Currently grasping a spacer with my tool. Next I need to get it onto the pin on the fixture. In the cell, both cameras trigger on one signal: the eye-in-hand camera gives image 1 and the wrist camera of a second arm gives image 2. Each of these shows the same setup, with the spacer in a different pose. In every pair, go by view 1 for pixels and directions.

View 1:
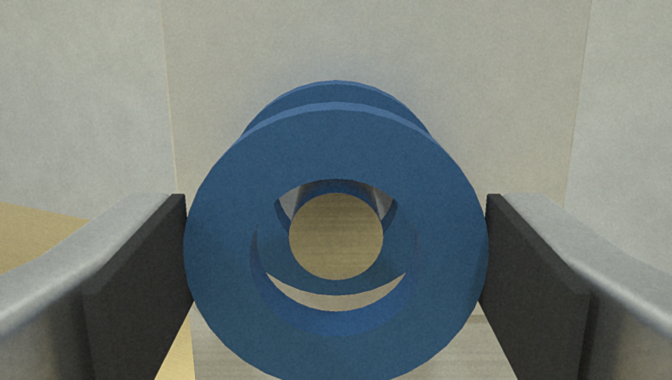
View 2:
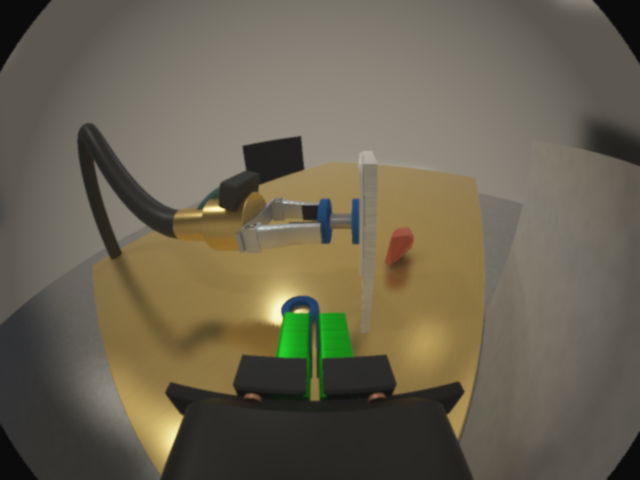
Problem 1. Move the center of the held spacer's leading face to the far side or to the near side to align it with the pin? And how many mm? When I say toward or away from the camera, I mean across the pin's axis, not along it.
0.0 mm
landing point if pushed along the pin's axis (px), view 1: [336, 237]

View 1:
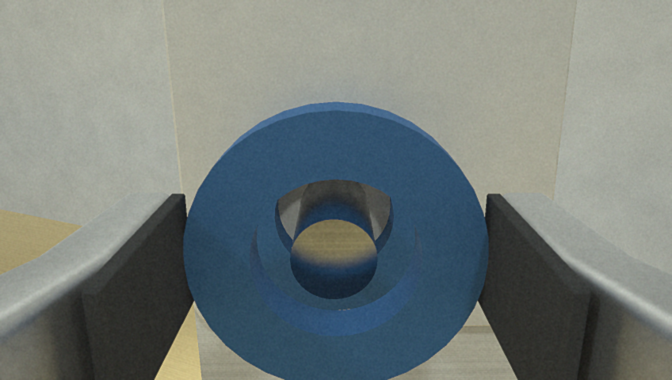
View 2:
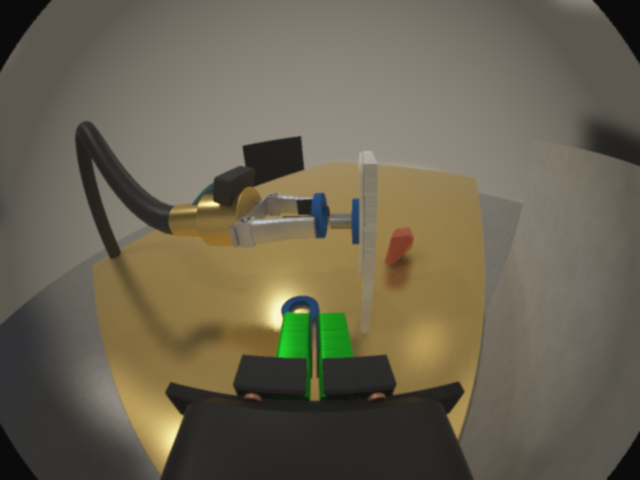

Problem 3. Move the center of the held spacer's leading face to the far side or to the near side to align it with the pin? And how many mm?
far side, 7.4 mm
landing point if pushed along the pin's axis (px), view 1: [336, 226]
